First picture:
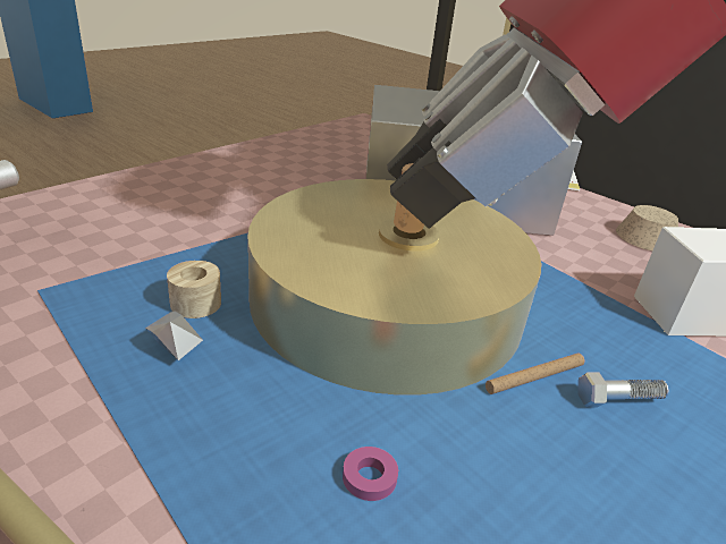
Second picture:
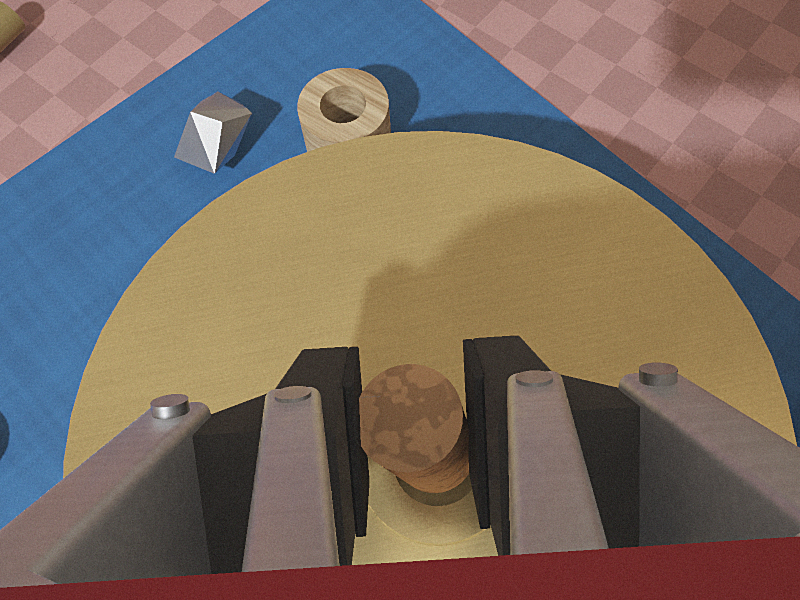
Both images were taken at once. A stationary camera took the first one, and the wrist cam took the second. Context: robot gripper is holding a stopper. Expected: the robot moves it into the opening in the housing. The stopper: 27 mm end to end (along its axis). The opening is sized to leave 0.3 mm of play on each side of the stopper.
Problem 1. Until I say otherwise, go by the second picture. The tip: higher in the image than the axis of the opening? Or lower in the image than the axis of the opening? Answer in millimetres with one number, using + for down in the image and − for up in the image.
-0.8
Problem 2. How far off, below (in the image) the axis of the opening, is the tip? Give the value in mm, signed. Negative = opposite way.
-0.8
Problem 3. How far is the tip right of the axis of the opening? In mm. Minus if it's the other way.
-0.4
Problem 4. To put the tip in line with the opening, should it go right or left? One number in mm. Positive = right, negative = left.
+0.4
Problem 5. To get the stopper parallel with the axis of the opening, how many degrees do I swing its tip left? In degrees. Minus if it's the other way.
+8.3
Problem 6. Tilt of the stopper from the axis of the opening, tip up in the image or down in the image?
Up
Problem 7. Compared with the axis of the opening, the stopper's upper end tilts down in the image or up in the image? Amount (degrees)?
Down, 3.1°
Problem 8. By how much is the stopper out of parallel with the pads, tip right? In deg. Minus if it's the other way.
+8.5
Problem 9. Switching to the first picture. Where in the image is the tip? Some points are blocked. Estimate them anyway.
(408, 223)
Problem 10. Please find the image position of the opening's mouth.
(409, 231)
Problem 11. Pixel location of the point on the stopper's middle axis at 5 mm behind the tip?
(410, 214)
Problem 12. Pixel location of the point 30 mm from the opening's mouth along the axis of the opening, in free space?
(418, 170)
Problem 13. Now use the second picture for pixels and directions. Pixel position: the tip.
(434, 452)
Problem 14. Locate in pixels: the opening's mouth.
(436, 462)
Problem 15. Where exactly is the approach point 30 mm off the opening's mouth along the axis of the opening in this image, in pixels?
(438, 414)
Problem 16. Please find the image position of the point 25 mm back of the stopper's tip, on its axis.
(410, 420)
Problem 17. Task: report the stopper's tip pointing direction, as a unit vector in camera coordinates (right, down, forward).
[0.18, 0.36, 0.92]
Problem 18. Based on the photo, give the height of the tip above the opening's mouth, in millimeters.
3.9 mm
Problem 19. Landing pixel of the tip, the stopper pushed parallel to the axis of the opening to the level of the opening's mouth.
(434, 457)
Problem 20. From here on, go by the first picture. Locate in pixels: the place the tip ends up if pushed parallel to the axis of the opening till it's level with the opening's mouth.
(407, 231)
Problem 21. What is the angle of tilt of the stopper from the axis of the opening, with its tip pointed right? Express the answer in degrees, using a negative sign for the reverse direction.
-3.8
